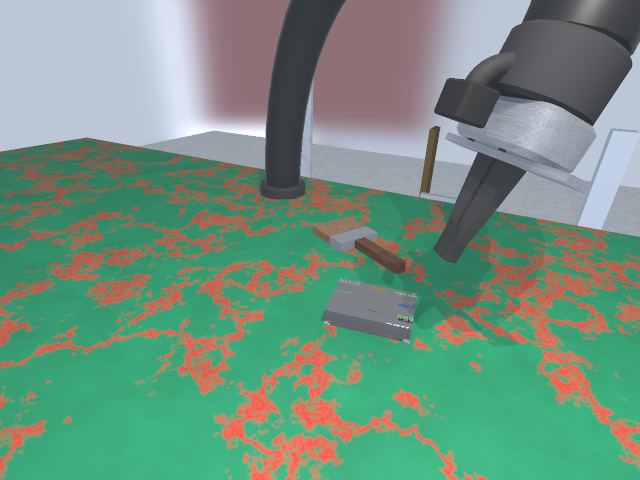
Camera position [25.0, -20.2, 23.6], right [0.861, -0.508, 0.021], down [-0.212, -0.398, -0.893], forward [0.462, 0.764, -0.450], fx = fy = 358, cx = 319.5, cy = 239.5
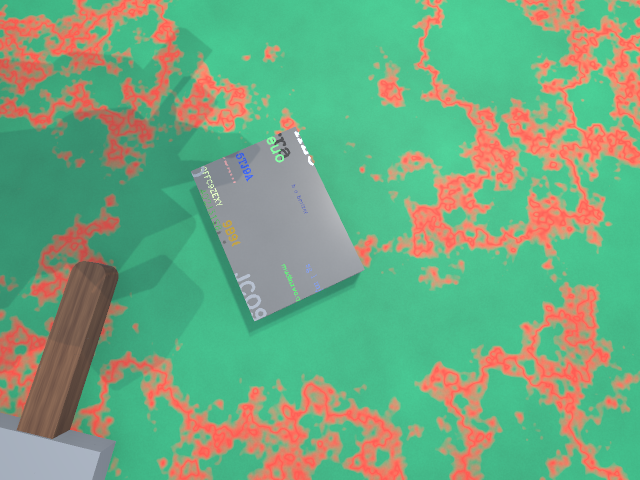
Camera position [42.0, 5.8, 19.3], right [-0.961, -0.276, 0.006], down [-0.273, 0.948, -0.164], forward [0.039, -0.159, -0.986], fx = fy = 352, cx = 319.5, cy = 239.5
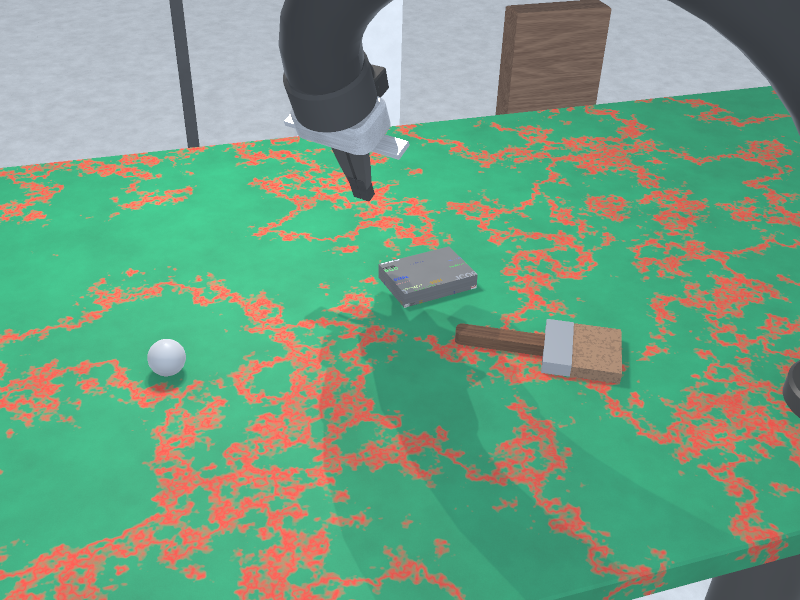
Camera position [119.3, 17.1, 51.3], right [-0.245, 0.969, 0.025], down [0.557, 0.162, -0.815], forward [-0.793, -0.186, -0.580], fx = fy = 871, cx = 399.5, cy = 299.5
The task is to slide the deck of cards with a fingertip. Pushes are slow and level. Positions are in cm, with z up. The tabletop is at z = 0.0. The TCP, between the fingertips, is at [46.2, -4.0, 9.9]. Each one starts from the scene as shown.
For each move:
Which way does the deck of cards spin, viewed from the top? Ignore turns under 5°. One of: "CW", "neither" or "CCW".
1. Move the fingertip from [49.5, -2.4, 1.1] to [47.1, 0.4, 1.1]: neither
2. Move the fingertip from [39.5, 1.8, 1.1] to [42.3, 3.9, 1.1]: CW
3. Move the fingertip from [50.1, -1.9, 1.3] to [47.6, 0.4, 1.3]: neither
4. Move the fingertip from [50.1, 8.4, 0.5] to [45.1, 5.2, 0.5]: CCW
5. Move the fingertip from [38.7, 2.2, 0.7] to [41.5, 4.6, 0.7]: CW
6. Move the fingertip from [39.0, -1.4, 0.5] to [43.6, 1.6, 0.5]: neither
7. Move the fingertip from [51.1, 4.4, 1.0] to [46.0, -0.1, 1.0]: CW
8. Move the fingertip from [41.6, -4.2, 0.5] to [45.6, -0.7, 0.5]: CCW
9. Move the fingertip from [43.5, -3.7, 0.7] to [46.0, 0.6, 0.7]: CCW
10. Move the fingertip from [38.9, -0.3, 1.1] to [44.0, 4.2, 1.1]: CW
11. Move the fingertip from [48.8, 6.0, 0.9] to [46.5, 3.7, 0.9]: neither
